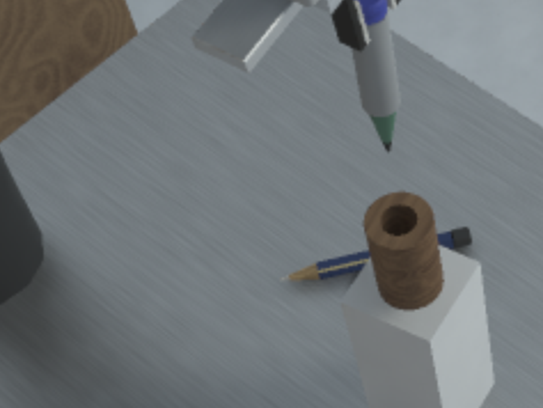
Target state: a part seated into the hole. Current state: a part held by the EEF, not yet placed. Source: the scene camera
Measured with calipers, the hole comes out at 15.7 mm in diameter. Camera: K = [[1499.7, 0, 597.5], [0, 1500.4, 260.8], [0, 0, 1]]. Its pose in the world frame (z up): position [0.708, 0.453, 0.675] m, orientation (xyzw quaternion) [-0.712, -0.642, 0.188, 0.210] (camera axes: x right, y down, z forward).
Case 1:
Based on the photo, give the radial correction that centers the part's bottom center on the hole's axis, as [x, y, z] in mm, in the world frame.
[-3.4, -1.7, 0.0]
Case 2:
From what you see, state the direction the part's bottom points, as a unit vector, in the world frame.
[-0.04, -0.02, -1.00]
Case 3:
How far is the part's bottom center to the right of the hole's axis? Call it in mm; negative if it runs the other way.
1.3
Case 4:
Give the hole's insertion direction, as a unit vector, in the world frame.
[0.00, 0.00, -1.00]
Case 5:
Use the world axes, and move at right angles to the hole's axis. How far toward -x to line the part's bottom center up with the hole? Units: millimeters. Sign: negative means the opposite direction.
3.4
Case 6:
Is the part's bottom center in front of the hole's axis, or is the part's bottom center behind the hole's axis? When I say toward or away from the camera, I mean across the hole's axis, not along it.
in front
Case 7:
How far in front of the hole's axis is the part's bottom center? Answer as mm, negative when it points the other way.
3.6
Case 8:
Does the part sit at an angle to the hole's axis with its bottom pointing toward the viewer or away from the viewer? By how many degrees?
away, 2°
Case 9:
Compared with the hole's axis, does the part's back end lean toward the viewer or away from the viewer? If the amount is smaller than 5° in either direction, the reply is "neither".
neither
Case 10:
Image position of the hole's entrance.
(398, 220)
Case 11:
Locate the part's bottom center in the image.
(388, 150)
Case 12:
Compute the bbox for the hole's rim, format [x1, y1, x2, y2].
[379, 204, 417, 235]
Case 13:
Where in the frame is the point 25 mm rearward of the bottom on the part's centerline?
(382, 111)
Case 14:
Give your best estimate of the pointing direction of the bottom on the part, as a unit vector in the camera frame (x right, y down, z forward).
[-0.03, 0.51, 0.86]
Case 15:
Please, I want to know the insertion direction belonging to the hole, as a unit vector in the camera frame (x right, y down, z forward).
[0.00, 0.54, 0.84]
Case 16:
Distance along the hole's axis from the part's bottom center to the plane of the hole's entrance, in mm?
51.9 mm
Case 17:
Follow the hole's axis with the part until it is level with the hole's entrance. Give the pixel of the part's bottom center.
(403, 226)
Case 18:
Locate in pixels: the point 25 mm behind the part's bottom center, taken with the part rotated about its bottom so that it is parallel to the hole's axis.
(380, 109)
